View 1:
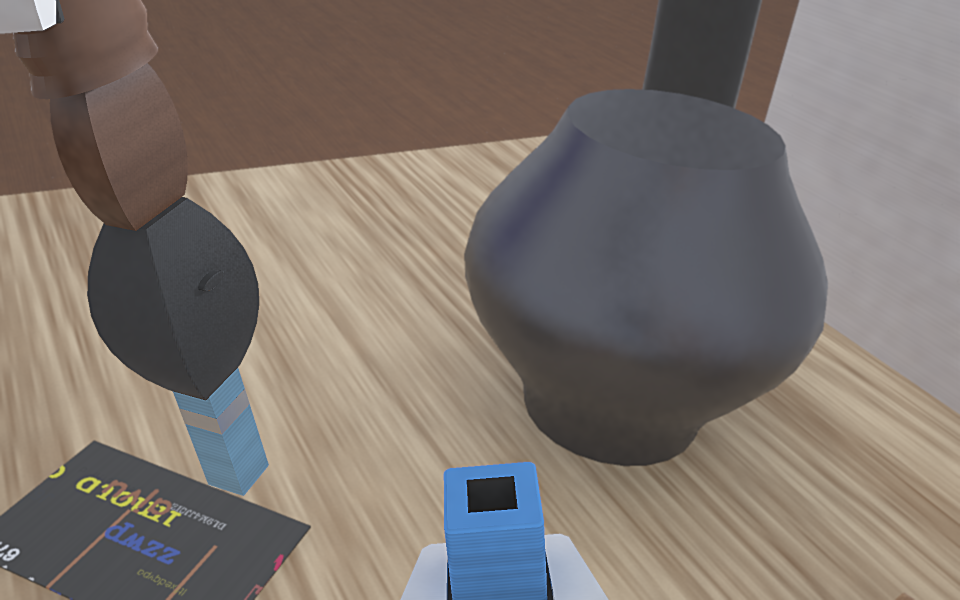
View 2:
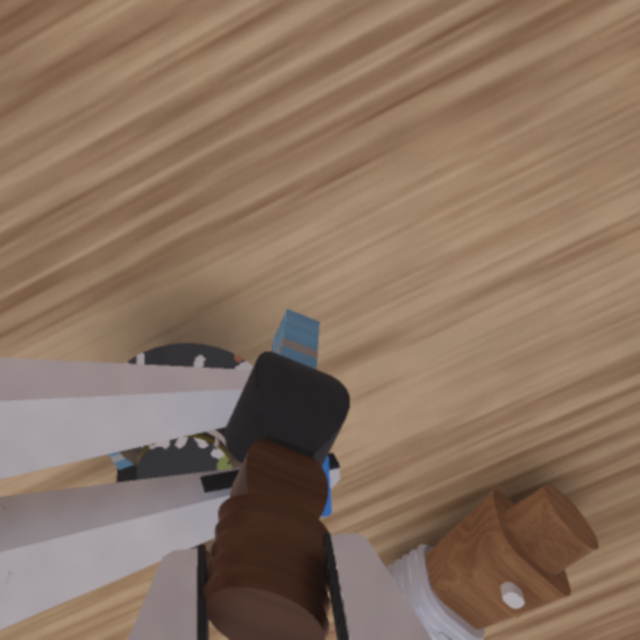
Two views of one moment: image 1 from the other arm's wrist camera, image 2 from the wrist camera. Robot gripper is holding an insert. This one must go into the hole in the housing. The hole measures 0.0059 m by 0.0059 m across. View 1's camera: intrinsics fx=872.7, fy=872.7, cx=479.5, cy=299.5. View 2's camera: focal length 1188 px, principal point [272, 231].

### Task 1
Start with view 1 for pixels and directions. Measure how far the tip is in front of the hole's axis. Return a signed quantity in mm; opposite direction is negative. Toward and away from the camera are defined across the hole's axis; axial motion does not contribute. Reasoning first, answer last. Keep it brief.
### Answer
View 1: tip at [239, 476], hole at [491, 494]
View 2: tip at [296, 329], hole at [294, 489]
Let g be the gap along the axis, d the offset away from view 1's camera, and s the offset to the right in view 1
s ≈ -29.4 mm
In view 1 it looks 4.5 mm out along the axis: 0.75 g + 0.65 d + 0.12 s = 4.5
In view 2 it looks 3.6 mm across the axis (right is positive): 0.99 d + 0.13 s = 3.6
Solving: g = 4.2 mm, d = 7.5 mm
Final answer: -7.5
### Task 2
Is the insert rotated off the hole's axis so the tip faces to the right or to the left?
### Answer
Right
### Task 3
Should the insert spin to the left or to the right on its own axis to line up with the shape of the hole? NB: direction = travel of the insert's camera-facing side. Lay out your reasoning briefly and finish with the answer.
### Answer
Across its tip, its midline runs from [226, 491] to [251, 460]
Matched to the hole, that would run from [235, 492] to [242, 460]
So it's rolled about 27° to the left
Final answer: Right
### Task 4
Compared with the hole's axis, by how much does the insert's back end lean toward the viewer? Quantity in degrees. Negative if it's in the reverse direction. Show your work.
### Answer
If it were straight, the insert would be seen about 53° from end-on
It's seen about 46° from end-on
Its back end leans 53 - 46 = 7° toward the viewer, so its tip points away from the viewer
Final answer: 7
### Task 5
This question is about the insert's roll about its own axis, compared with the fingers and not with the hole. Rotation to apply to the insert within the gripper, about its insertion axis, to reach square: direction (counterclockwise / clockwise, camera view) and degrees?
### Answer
counterclockwise, 27°
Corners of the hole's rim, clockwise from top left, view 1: [466, 479], [514, 475], [517, 508], [468, 512]
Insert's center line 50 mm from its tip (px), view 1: [102, 82]
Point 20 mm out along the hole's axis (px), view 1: [480, 355]
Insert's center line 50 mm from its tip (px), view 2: [275, 522]
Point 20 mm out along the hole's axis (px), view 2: [304, 566]
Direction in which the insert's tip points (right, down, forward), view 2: [0.06, -0.34, 0.94]
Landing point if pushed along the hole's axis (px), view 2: [294, 317]
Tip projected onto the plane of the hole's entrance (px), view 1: [246, 502]
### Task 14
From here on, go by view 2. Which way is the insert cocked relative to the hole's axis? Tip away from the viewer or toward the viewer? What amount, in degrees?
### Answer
Away, 1°
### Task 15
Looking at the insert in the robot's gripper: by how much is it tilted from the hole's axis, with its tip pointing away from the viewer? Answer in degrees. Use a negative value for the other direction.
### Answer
1
